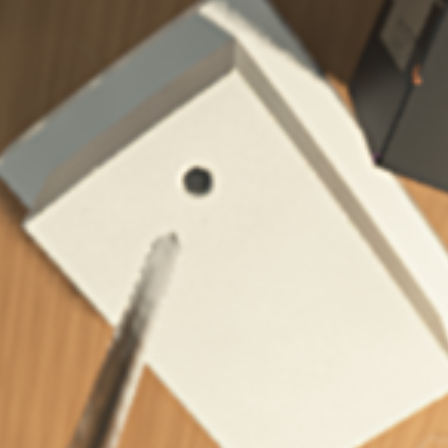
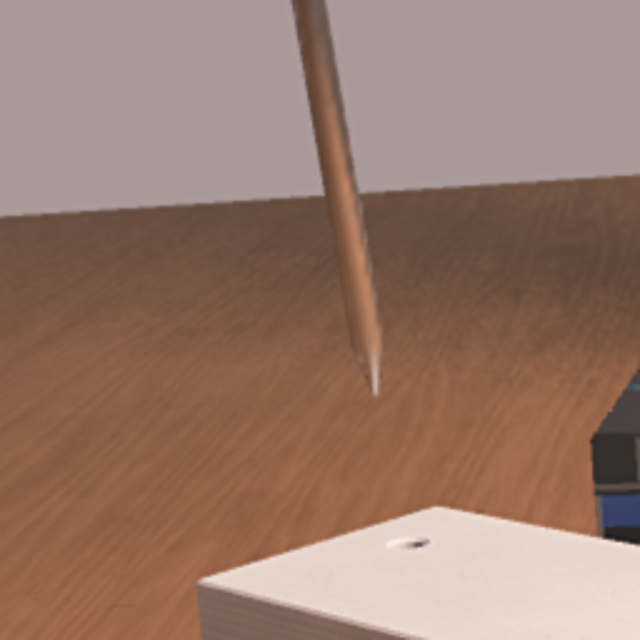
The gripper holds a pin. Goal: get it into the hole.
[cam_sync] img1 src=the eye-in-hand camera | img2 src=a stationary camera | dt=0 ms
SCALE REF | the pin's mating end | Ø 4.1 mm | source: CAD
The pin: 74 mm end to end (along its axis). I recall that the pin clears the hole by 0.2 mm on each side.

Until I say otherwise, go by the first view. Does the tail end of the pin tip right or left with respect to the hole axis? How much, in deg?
Left, 4°
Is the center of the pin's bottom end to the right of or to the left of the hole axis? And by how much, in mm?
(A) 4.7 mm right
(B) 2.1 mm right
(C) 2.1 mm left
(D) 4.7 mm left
C
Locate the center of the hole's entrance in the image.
[196, 181]
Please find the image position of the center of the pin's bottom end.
[173, 233]
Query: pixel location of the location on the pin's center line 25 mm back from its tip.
[143, 308]
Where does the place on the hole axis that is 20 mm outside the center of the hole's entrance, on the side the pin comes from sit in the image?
[190, 227]
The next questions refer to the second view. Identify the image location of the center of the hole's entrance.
[407, 543]
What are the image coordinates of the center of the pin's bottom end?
[376, 395]
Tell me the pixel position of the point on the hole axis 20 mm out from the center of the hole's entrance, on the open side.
[393, 387]
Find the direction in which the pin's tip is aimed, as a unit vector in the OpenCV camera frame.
[0.15, 0.96, 0.23]
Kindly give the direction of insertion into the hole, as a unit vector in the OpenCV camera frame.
[0.08, 0.97, 0.23]
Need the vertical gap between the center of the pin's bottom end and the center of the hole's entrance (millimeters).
19.4 mm
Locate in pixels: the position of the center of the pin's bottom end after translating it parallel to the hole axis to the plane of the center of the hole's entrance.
[390, 547]
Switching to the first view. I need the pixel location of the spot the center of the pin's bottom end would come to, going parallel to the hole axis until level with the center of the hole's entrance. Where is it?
[181, 188]
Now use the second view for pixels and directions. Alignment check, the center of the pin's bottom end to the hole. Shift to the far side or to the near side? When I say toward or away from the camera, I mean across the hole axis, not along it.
Far side
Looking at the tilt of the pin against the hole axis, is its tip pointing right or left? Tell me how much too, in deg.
Right, 4°
